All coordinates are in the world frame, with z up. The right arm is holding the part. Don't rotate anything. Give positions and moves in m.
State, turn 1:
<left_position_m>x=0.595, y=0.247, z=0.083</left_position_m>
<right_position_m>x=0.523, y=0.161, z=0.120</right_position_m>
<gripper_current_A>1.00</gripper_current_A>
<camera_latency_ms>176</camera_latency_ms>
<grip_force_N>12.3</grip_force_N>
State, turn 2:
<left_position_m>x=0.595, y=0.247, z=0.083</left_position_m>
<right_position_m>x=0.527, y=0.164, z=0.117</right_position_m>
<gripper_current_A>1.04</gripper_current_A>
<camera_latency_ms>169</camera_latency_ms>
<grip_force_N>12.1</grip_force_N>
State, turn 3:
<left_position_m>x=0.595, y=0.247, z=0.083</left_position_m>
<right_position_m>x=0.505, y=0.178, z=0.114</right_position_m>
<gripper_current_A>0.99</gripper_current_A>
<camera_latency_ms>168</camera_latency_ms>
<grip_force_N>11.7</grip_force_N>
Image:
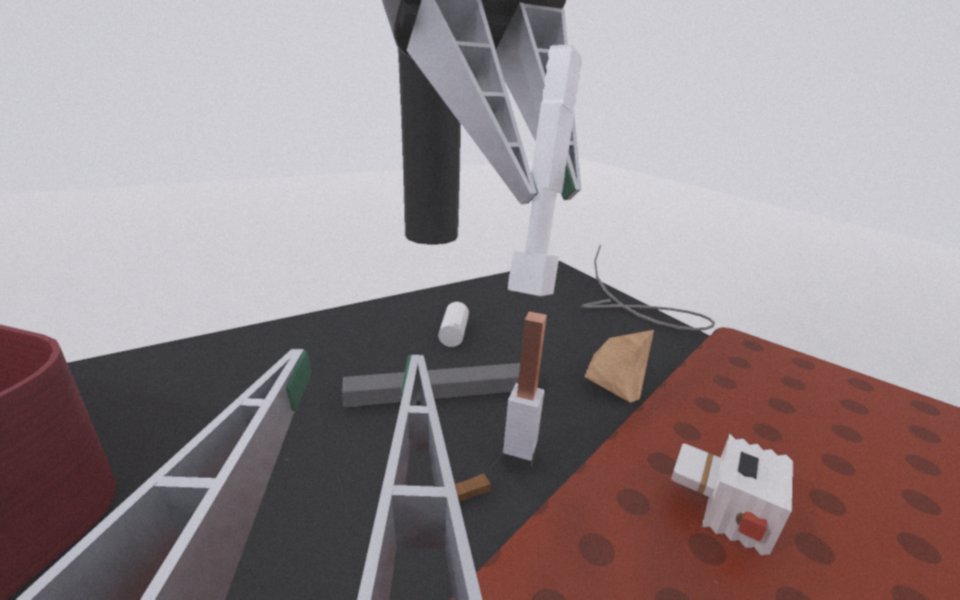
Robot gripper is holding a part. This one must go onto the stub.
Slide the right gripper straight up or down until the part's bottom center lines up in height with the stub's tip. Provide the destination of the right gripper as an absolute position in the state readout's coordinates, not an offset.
x=0.505, y=0.178, z=0.103
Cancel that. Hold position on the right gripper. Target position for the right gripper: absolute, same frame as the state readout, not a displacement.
x=0.505, y=0.178, z=0.114
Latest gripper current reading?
0.99 A
